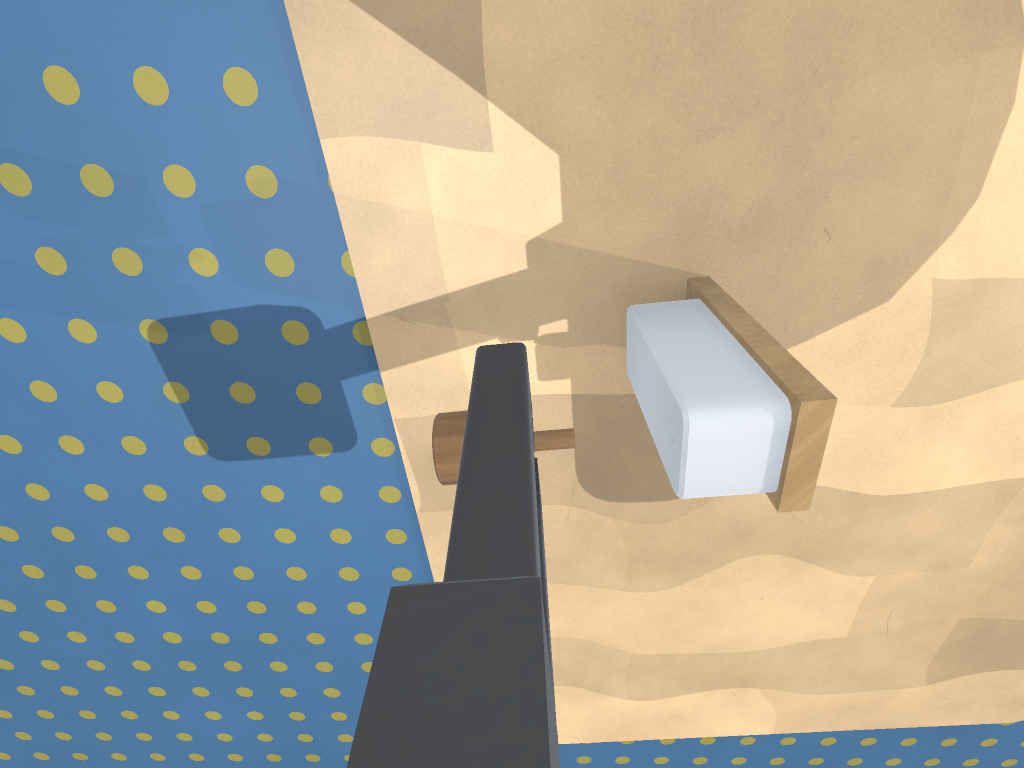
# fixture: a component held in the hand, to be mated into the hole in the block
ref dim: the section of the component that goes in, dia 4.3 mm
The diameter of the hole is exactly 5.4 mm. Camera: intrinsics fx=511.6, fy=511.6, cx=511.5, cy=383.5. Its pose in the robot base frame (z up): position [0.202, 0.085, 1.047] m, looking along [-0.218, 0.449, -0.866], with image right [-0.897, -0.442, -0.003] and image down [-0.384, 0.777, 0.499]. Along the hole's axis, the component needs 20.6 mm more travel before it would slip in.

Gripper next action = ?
It's lined up and straight, so push it straight in.

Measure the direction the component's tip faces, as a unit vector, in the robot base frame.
[-0.85, -0.53, 0.00]

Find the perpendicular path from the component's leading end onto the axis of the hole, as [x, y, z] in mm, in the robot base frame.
[0.0, 0.0, -0.1]
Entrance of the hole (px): (671, 429)
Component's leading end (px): (574, 438)
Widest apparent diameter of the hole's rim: 26 px
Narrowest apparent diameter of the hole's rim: 6 px
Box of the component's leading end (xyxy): [573, 428, 575, 448]
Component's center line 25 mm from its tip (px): (459, 447)
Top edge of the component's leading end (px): (573, 428)
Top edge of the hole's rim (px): (669, 417)
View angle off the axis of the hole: 76°
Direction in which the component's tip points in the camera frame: [0.99, -0.09, -0.05]
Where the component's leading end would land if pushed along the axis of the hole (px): (671, 430)
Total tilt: 0°
